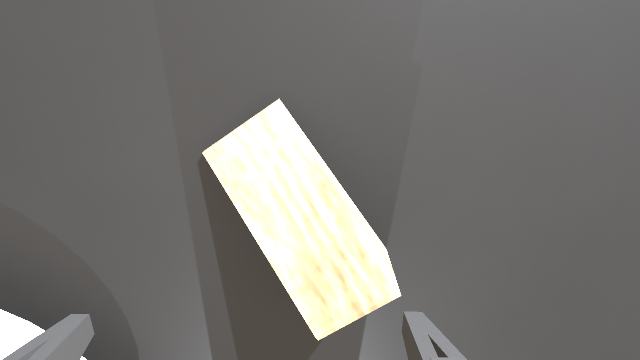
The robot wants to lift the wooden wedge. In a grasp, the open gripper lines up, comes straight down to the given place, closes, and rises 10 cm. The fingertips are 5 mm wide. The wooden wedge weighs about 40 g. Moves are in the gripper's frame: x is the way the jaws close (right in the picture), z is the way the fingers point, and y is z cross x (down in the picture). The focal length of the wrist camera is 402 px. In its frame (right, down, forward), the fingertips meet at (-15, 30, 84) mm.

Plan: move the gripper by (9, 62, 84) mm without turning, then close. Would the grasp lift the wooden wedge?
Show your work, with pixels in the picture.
Open fingertips: (233, 302) and (374, 301)
Their height above the table: 13 mm
Way in: clear.
The fingers overlap it by 22 mm from their tips.
They meet a corner or a slope.
That's too steep for friction to hold.
Answer: No.

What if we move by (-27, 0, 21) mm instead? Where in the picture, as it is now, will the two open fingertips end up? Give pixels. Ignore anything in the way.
(29, 267) and (283, 266)
